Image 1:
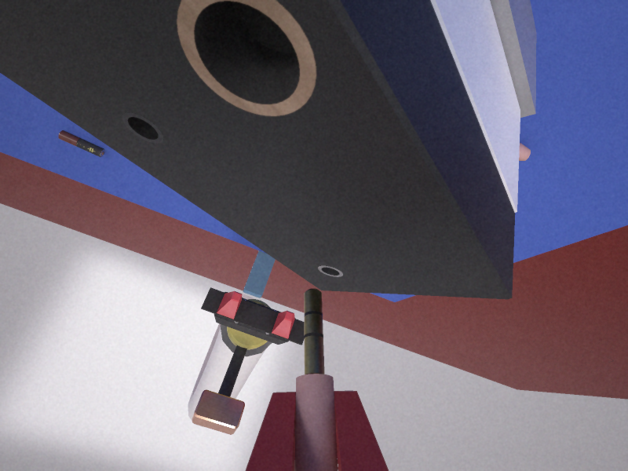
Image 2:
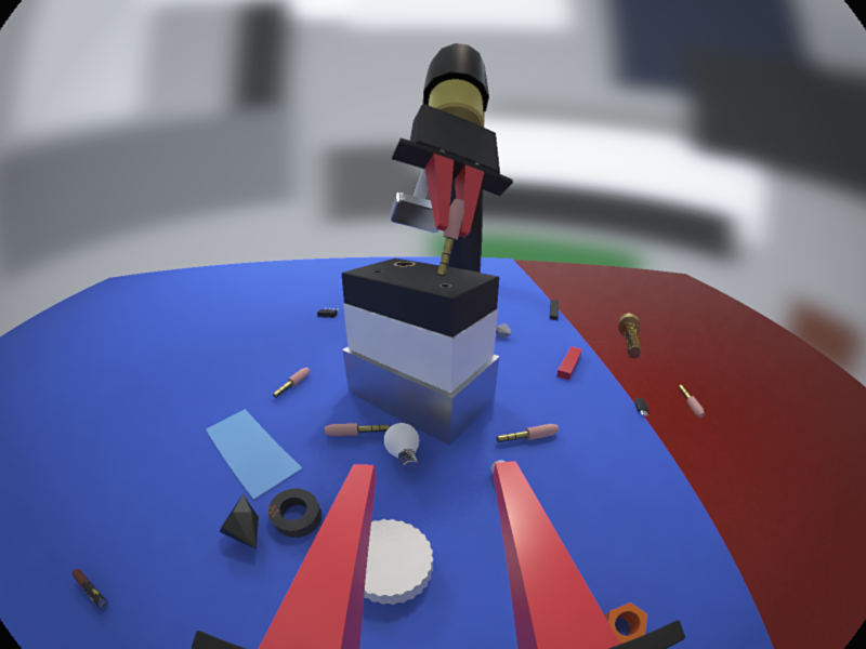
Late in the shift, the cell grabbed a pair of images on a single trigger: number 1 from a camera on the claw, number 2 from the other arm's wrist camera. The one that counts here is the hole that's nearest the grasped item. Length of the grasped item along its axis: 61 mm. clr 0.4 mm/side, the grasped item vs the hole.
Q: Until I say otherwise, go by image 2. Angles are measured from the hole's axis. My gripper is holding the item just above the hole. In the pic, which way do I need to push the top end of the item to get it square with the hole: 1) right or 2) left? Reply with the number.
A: 2
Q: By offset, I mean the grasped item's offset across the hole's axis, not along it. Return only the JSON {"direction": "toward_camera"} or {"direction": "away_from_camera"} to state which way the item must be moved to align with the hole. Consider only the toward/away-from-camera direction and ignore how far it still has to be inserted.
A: {"direction": "away_from_camera"}
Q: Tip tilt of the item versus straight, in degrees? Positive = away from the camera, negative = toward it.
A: -15°
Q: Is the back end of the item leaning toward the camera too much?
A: No
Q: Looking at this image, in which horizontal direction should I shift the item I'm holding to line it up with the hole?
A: To the right.
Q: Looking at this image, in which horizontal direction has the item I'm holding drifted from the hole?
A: To the left.
